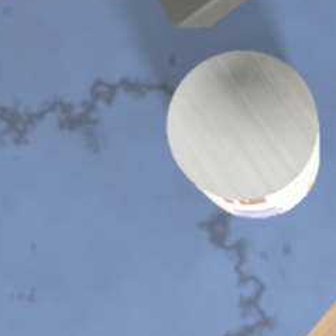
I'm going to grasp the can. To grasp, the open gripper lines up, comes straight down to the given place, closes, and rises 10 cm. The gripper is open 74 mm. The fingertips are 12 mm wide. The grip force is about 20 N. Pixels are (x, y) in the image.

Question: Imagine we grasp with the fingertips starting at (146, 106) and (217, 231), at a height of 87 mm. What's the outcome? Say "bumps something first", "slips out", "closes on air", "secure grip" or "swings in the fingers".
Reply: slips out
